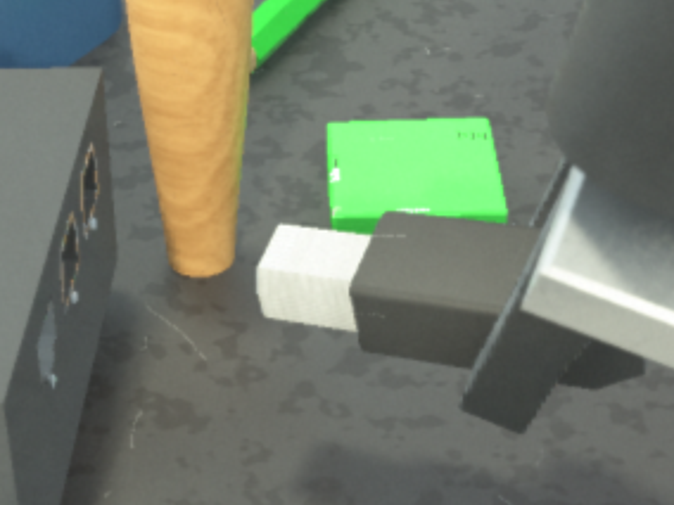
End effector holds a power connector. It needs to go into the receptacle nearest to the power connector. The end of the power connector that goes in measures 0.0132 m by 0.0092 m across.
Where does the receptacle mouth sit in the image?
(69, 259)
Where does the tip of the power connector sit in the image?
(273, 265)
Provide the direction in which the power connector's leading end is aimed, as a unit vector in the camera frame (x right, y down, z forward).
[-0.85, -0.16, 0.50]
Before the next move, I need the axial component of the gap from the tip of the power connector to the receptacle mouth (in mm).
32.4 mm
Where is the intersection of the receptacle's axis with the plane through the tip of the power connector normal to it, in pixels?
(273, 262)
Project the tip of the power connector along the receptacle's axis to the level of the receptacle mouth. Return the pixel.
(68, 262)
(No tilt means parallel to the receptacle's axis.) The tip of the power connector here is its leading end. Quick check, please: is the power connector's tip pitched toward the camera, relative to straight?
No
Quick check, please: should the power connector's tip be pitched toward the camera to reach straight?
Yes
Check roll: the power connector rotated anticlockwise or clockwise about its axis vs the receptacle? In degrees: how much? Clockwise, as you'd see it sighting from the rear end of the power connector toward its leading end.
anticlockwise, 13.0°
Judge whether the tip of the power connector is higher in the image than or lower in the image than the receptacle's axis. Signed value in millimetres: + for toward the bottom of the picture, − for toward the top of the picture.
0.5
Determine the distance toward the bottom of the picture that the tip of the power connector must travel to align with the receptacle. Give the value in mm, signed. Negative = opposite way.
-0.5
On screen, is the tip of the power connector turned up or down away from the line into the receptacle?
up
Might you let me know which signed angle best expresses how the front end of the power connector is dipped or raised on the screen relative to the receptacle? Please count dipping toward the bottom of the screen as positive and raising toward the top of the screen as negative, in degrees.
-6.9°
